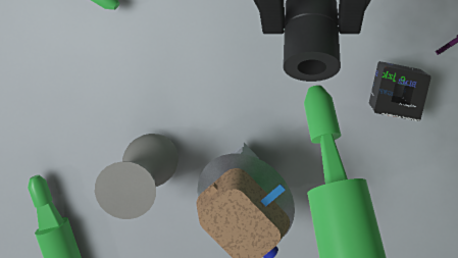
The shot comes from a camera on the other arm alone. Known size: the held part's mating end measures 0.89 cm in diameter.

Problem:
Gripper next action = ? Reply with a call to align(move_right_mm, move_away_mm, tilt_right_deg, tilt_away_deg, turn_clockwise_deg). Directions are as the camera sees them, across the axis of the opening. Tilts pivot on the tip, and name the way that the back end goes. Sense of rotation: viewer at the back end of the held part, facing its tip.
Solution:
align(-1.0, -2.6, -11, -5, 0)
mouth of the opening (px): [311, 67]
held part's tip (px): [315, 88]
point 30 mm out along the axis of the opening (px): [312, 162]
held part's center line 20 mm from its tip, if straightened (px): [316, 151]
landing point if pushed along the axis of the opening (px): [315, 71]
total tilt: 12°
